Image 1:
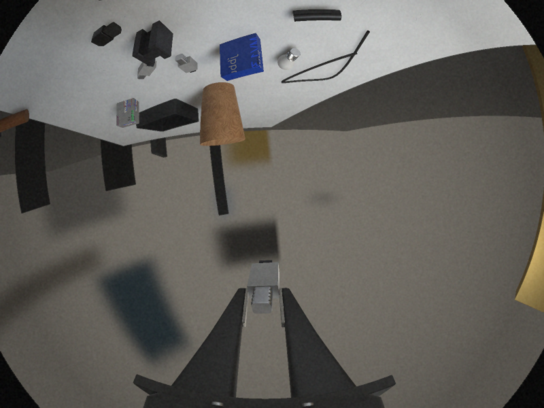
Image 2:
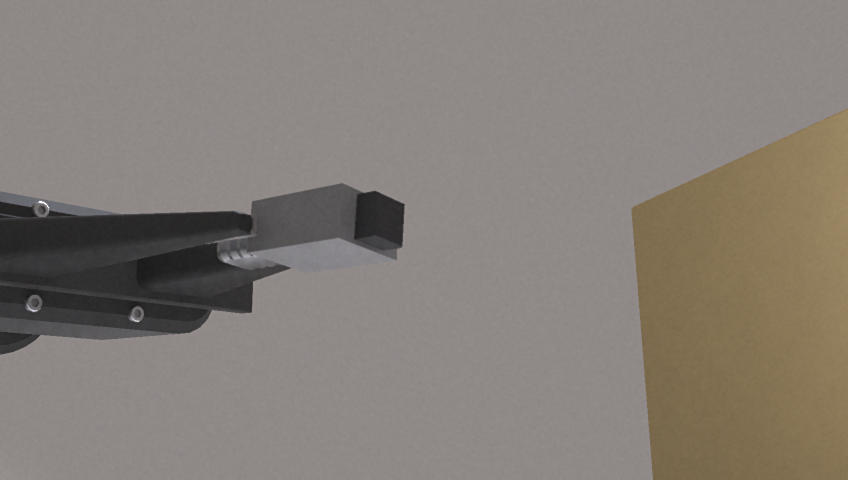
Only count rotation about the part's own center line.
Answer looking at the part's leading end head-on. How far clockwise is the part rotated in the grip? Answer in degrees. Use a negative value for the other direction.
+6
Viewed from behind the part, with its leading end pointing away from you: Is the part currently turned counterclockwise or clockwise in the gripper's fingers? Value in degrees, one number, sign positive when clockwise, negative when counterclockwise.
-6
